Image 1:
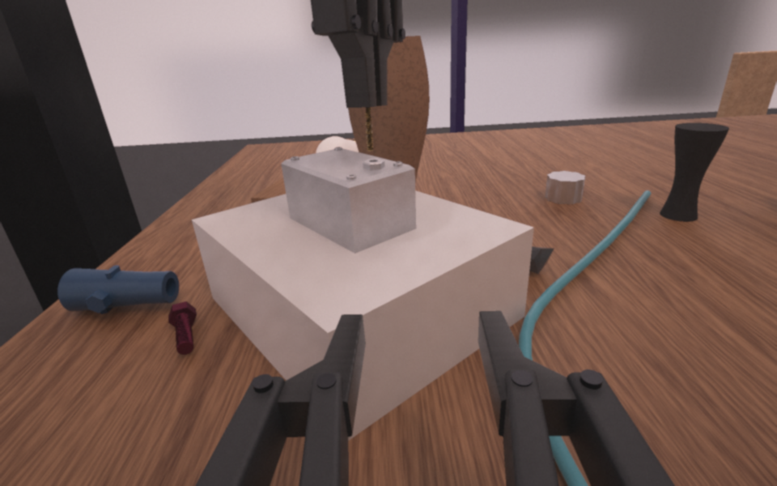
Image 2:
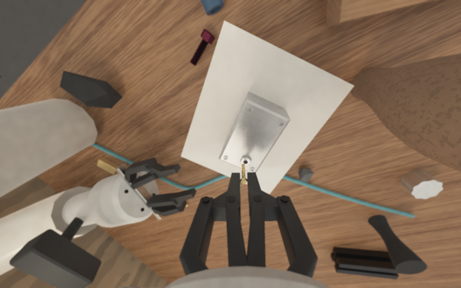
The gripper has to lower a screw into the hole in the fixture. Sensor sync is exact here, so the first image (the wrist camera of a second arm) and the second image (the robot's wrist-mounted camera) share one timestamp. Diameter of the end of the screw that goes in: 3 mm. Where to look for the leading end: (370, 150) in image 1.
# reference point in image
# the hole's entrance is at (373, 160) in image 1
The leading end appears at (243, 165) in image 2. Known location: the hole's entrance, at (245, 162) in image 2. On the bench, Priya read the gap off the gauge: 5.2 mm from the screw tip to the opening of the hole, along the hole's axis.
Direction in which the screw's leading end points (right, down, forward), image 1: [0.04, 0.94, 0.34]
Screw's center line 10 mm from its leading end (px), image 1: (369, 127)
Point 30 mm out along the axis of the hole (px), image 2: (242, 185)
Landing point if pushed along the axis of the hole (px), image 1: (371, 161)
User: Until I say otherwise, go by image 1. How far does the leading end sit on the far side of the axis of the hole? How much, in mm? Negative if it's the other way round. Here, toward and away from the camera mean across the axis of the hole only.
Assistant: -1
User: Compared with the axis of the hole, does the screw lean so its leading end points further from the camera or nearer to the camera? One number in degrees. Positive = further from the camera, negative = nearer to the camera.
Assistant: -6
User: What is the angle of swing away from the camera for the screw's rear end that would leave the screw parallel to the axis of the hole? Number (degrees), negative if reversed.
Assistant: -6
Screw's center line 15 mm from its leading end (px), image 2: (243, 175)
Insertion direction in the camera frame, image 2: [0.14, -0.47, 0.87]
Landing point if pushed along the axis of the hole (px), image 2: (243, 161)
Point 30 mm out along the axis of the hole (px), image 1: (369, 92)
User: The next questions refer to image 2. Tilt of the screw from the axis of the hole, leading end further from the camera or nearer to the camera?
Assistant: Further
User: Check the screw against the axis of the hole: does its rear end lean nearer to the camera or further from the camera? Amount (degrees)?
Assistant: 3 degrees nearer
